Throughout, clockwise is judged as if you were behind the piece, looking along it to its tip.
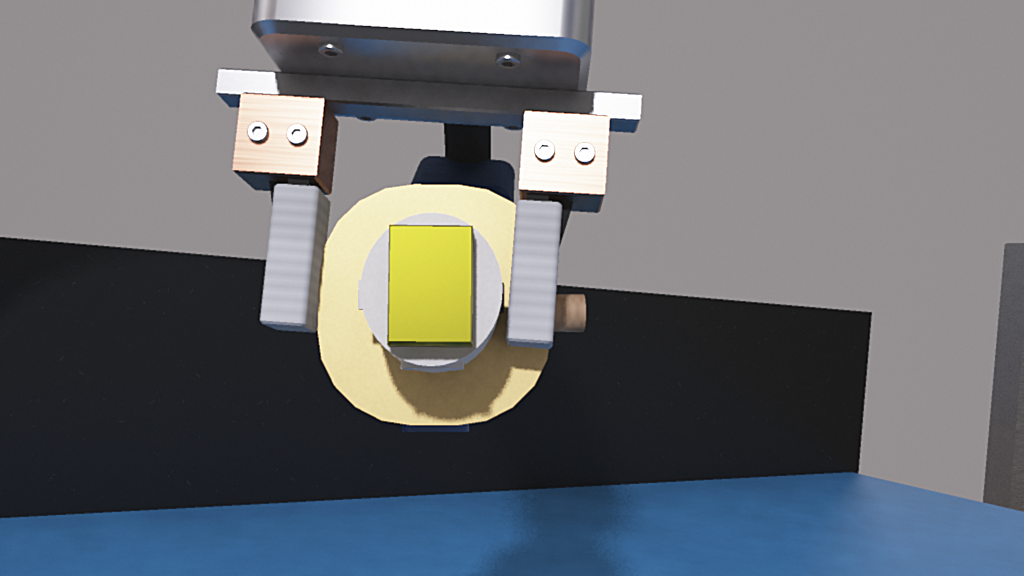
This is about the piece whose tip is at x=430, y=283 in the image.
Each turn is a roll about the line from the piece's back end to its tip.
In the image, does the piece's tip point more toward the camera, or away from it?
Toward
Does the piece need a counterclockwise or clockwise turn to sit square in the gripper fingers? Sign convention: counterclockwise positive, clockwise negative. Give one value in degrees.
4
